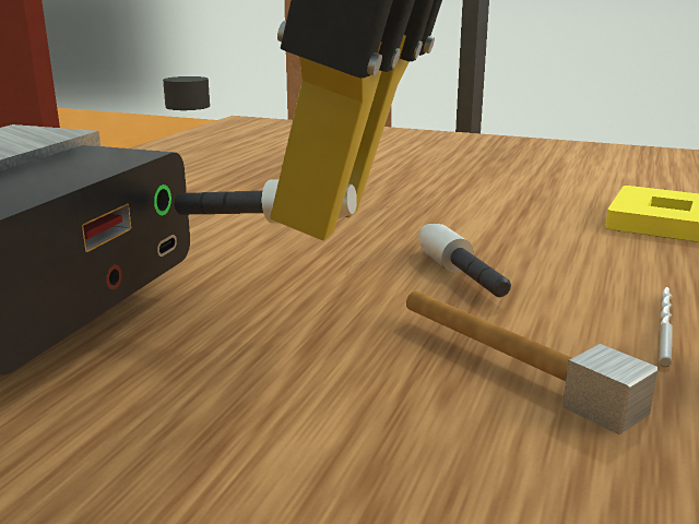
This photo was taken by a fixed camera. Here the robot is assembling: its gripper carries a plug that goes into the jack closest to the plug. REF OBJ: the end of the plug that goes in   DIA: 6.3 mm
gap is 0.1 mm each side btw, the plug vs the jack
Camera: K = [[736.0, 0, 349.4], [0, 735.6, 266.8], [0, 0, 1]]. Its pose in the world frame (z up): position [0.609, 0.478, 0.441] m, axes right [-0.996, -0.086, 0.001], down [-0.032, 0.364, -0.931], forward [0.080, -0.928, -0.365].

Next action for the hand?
Swing the plug's rear end 6° down in the image and 2° farther from the camera, pivoting on its tip. Move the plug 1 mm up in the image. Then guide it straight in.
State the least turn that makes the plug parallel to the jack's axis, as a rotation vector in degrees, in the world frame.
[-2, -7, 0]
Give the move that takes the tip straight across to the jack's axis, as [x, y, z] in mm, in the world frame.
[0.0, 0.0, 0.8]
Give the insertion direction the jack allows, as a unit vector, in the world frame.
[0.97, -0.23, 0.00]
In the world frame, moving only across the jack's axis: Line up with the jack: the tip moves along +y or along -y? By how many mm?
0 mm
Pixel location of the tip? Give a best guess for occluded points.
[178, 204]
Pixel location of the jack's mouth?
[162, 200]
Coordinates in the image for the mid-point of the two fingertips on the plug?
[316, 214]
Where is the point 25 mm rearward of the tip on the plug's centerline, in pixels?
[255, 202]
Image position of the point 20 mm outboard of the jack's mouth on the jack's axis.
[224, 206]
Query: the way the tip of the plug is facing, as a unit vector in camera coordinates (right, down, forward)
[-0.94, -0.01, 0.34]
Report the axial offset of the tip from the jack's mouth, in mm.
5
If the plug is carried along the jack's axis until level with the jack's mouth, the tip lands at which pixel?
[163, 202]
